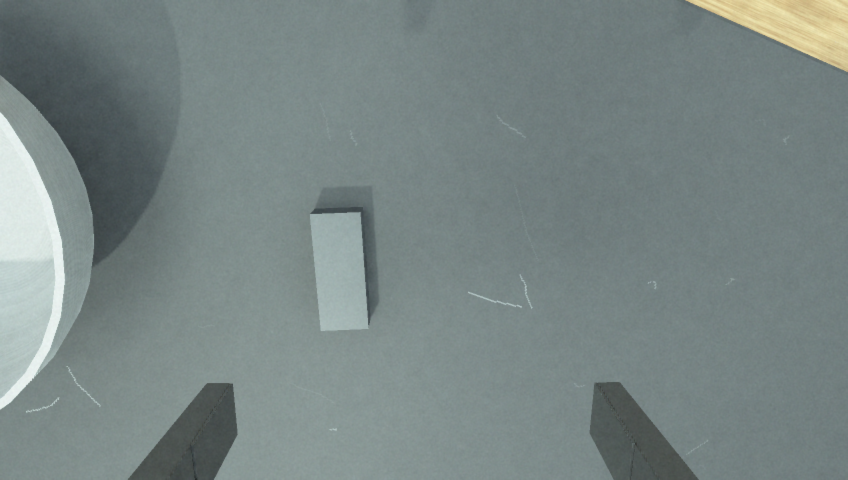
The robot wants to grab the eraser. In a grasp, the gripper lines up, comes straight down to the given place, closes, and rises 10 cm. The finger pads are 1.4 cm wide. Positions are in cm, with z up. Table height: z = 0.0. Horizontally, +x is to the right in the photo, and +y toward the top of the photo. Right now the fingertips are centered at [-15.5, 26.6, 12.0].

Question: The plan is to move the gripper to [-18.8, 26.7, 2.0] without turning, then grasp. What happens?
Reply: The fingers miss it, and close on air.
